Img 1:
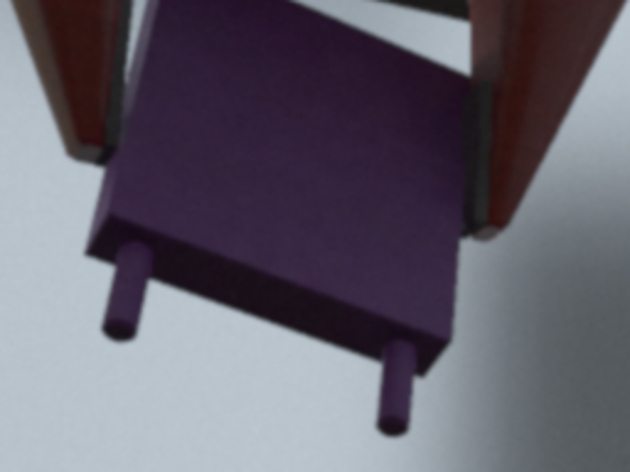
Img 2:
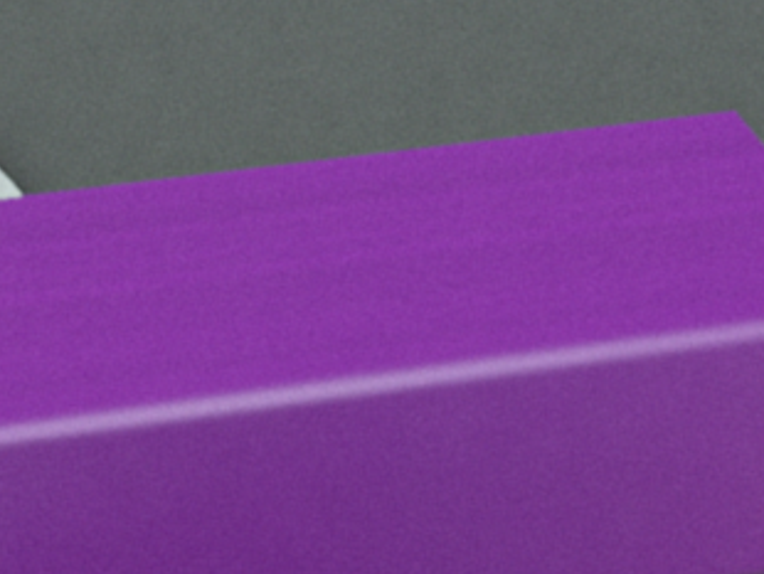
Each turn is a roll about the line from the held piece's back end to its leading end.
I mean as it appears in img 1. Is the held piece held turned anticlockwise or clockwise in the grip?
clockwise

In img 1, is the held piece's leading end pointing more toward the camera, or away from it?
toward

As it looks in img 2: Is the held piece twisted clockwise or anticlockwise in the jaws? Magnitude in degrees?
5° anticlockwise

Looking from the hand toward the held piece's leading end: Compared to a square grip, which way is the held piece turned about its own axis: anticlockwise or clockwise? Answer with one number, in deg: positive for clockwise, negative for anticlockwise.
-5

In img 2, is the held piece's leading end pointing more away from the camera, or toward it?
away
